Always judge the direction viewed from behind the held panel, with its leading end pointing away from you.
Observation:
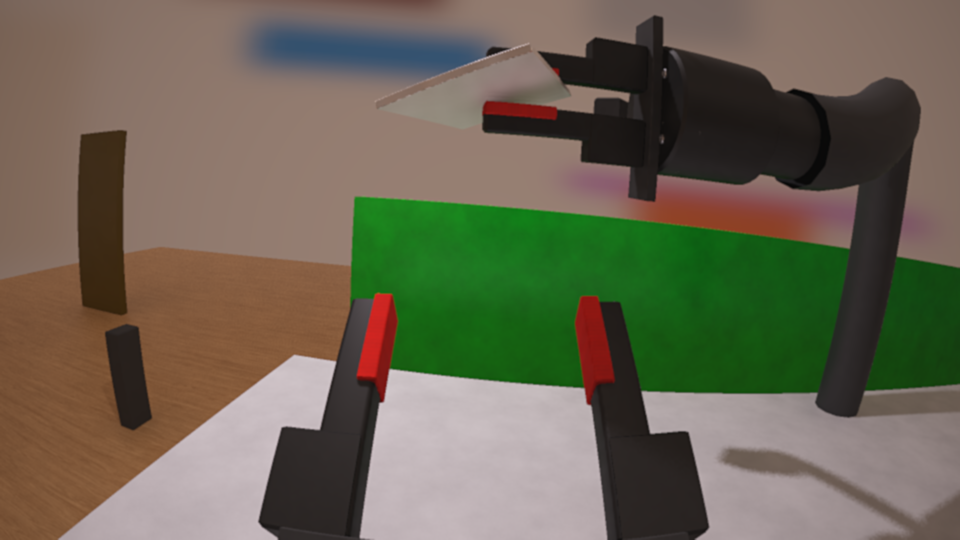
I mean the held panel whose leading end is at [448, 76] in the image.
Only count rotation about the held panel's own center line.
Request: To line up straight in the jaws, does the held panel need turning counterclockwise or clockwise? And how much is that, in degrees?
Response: counterclockwise, 18°
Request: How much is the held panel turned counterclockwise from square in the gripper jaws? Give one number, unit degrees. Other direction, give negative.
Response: -18
